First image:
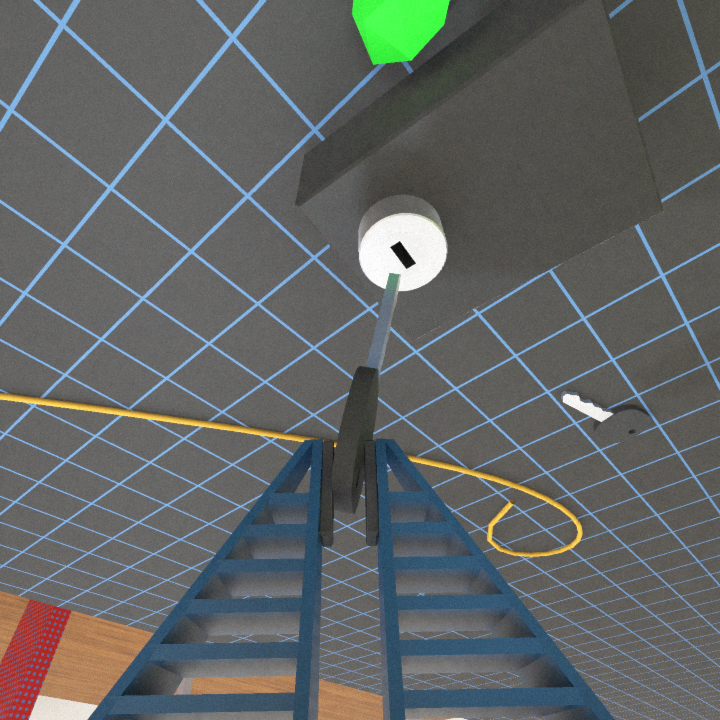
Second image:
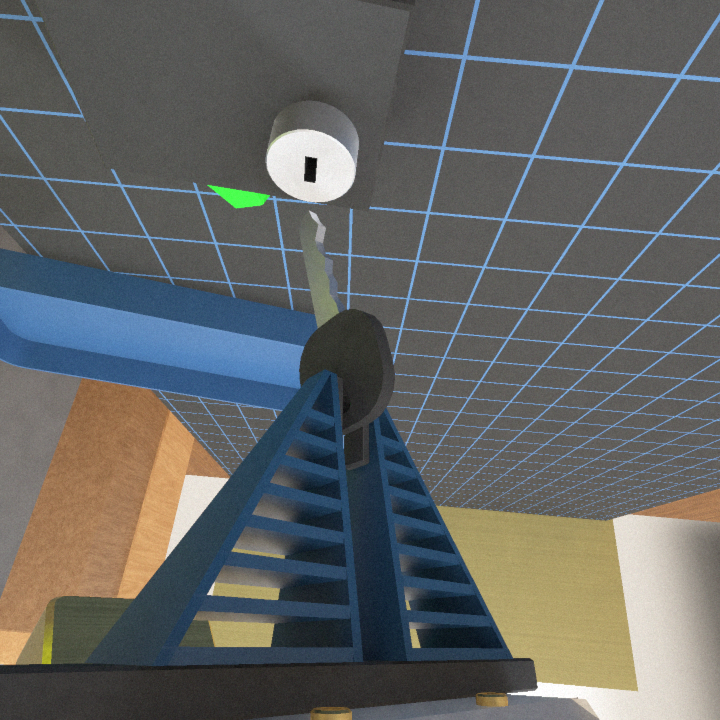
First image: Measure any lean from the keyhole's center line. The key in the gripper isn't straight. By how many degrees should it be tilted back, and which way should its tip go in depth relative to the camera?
8°, tip away from the camera

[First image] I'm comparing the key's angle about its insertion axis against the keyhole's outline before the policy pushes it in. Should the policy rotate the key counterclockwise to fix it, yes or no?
Yes.

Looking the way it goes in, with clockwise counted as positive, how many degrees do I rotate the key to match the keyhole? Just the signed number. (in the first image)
-35

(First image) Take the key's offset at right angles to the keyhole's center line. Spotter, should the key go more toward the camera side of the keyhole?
No

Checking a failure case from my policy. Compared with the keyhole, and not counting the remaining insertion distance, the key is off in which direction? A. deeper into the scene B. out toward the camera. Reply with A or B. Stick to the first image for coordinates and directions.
B

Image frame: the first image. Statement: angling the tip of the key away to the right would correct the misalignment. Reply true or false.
false

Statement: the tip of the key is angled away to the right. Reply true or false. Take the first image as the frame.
true

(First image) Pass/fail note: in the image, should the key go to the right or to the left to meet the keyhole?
To the right
